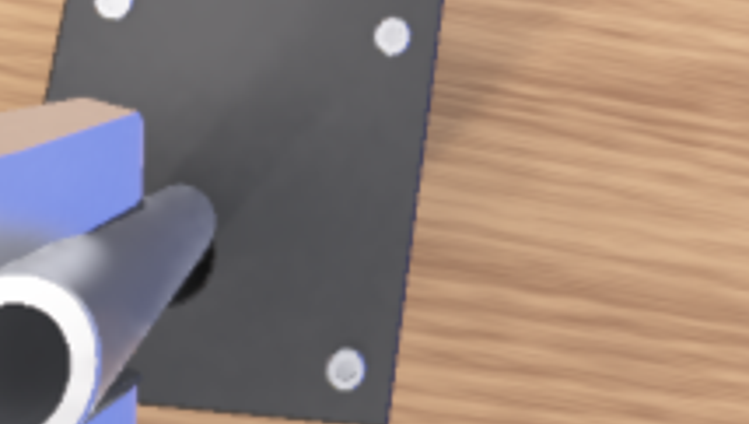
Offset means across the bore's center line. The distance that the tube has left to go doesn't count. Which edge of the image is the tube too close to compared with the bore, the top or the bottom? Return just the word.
top
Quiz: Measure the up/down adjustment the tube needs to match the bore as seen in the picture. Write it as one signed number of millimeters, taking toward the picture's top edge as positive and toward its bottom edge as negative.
-3.3 mm
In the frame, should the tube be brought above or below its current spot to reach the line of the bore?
Below
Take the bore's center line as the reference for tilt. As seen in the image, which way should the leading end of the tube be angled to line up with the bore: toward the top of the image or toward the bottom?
top
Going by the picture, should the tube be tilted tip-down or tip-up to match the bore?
tip-up
